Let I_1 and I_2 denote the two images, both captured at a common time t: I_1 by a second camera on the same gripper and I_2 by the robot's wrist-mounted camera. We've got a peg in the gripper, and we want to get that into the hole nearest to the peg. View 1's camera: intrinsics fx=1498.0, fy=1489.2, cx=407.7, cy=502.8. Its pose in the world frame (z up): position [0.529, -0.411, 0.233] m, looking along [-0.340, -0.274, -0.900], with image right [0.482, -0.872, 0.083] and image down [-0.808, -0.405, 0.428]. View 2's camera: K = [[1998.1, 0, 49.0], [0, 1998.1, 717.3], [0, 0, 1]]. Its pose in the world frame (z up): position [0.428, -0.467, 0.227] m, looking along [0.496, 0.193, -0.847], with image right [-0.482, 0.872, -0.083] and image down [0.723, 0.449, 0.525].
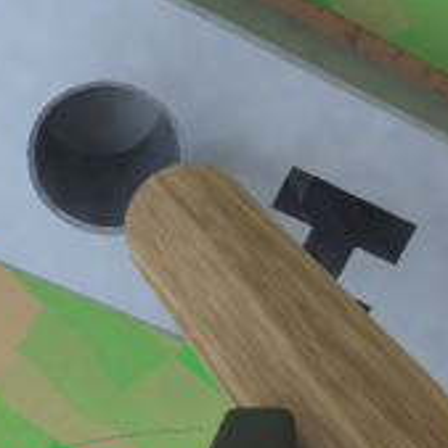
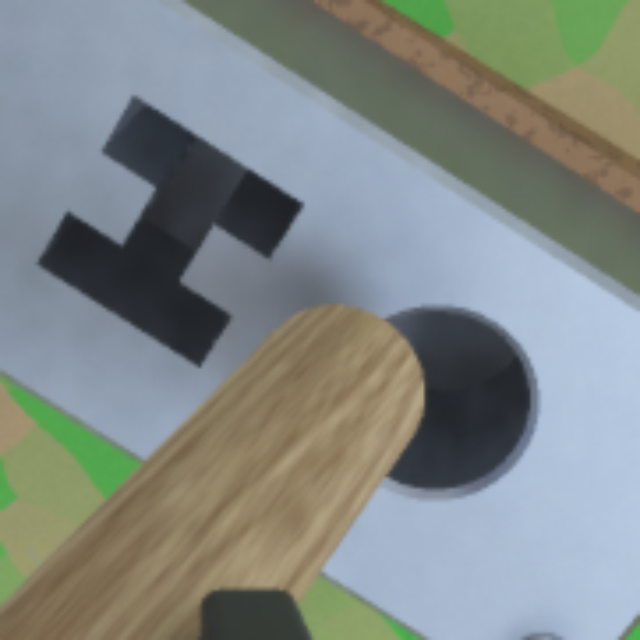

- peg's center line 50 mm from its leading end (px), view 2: [155, 611]
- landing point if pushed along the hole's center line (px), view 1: [180, 194]
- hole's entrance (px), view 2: [434, 405]
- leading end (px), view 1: [189, 227]

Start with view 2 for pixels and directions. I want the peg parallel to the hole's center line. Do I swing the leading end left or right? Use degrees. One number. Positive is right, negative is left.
-9

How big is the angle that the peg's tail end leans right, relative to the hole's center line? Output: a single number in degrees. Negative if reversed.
-9
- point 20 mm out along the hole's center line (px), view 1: [116, 212]
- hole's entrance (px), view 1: [108, 160]
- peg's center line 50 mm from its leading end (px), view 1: [327, 395]

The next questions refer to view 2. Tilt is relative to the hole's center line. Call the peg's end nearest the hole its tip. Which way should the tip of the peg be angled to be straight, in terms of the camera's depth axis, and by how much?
Away from the camera, 2°
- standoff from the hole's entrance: 1.28 cm

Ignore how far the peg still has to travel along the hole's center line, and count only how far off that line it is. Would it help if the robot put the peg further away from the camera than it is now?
Yes

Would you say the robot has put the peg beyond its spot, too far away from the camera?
No
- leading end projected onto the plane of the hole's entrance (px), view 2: [350, 349]
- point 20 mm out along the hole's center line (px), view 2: [423, 478]
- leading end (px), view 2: [337, 390]

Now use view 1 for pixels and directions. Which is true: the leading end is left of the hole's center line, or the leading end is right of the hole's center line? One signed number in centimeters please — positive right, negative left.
0.77

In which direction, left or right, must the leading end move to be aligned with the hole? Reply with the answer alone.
left

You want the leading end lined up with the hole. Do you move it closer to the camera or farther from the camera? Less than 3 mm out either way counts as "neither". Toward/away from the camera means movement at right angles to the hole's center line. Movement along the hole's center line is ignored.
closer

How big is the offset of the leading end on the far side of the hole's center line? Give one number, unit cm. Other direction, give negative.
0.59

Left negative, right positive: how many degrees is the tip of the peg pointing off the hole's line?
-9°

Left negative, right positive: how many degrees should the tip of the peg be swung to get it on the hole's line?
9°
